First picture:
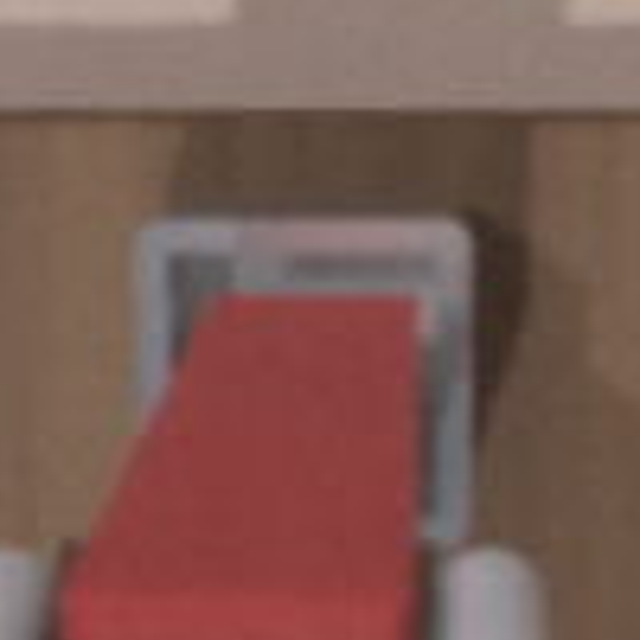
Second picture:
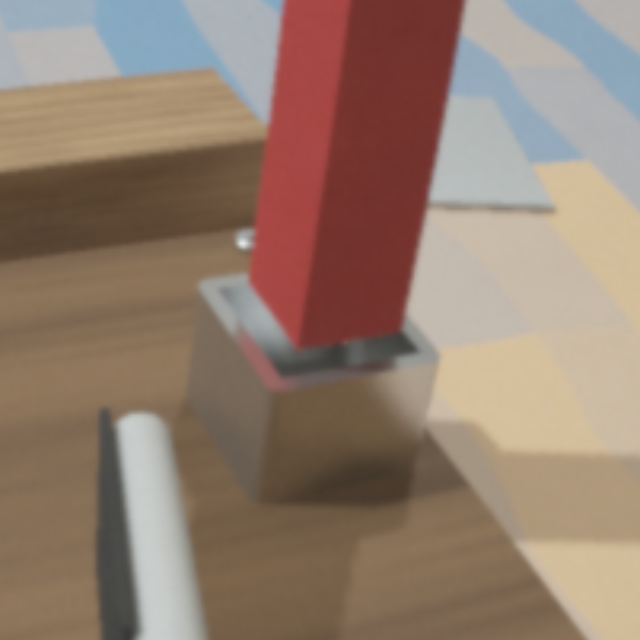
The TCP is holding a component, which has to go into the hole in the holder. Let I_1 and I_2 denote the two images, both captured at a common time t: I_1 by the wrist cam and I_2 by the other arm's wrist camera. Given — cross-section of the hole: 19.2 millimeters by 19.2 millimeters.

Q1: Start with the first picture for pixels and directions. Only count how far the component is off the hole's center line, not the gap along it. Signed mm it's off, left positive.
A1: -1.1 mm
